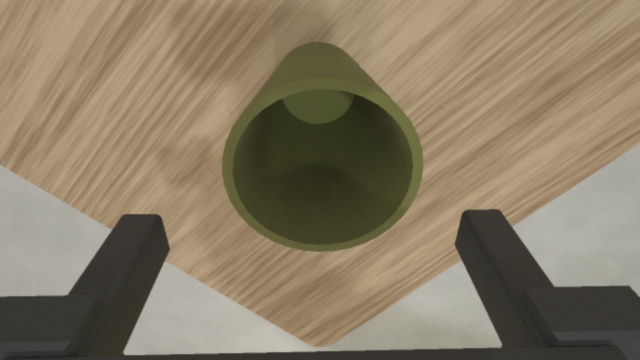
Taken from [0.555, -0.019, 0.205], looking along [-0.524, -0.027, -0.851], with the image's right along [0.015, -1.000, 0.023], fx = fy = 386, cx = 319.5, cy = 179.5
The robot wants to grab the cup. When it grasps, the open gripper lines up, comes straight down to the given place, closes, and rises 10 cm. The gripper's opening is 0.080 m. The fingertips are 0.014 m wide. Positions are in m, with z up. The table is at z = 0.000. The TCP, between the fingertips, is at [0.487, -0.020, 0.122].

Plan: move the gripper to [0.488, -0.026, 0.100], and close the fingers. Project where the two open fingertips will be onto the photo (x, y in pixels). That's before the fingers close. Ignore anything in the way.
[206, 187] and [454, 184]

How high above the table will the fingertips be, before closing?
0.100 m

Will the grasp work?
No

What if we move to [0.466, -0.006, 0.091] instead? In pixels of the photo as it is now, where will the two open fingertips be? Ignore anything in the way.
[166, 225] and [382, 222]

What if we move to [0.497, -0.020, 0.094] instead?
[188, 153] and [435, 150]

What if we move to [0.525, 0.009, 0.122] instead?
[0, 96] and [364, 94]

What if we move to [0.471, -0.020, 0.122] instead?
[177, 276] and [446, 271]

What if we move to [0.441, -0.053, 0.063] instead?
[296, 230] and [466, 227]

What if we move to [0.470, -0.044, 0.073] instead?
[272, 189] and [469, 186]

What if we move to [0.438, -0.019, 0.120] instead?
[192, 342] and [424, 338]
